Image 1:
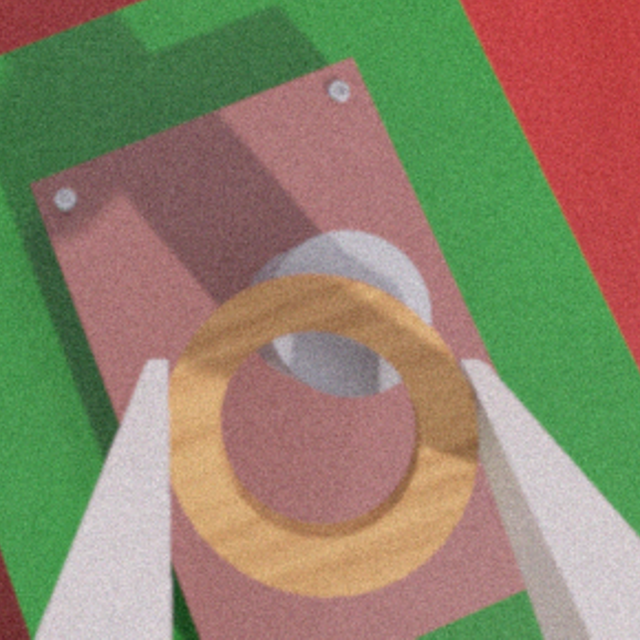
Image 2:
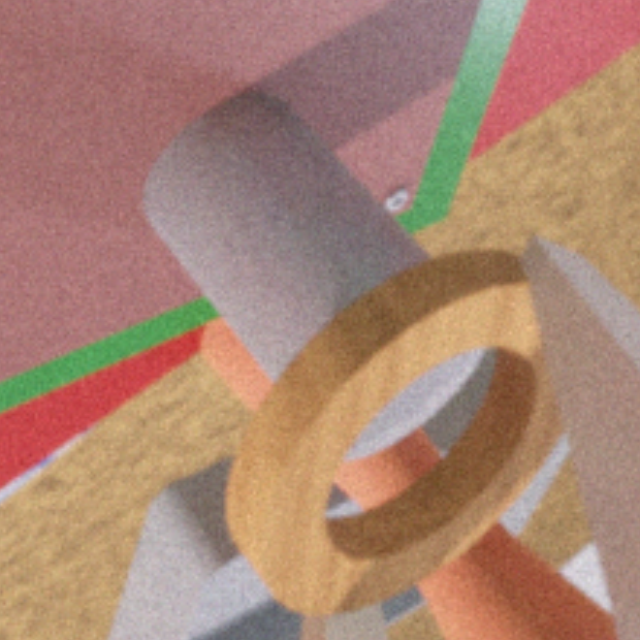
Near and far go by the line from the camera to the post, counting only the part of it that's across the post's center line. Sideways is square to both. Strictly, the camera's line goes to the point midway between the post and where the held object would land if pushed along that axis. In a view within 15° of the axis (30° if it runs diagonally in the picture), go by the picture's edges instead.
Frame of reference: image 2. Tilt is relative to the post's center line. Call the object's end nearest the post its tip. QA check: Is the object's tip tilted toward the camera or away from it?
The tip is tilted 10° away from the camera.
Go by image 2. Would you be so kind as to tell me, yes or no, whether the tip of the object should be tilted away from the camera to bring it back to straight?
No
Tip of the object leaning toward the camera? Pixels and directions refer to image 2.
No
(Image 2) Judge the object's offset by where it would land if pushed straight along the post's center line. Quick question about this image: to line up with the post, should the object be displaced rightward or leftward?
It should be displaced rightward.
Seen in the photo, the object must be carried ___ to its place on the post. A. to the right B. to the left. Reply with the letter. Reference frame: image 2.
A
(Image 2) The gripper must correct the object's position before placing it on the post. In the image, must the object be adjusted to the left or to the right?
To the right
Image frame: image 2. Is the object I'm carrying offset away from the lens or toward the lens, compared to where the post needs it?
It's offset toward the lens.
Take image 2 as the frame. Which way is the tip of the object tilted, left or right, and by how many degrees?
Left, 3 degrees
